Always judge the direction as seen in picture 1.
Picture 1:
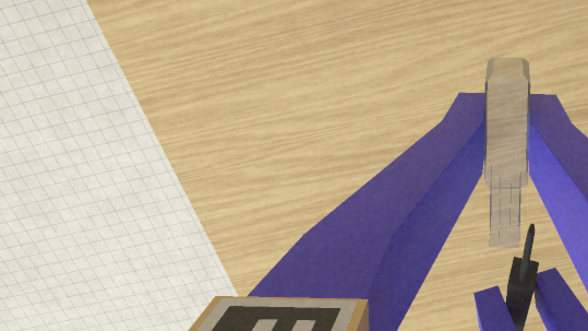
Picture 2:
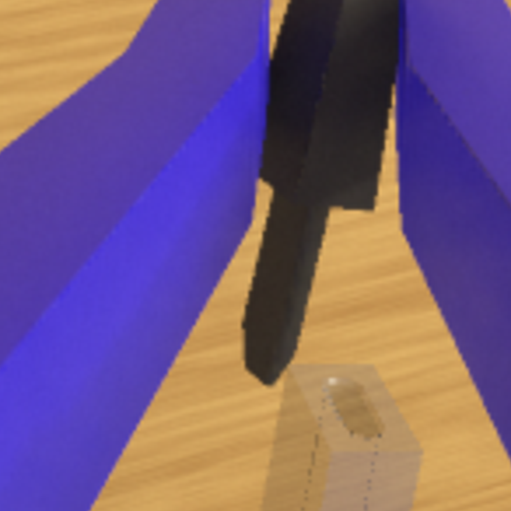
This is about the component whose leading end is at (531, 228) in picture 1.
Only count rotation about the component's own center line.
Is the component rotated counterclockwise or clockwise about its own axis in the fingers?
clockwise
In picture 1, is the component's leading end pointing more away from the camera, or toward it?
toward
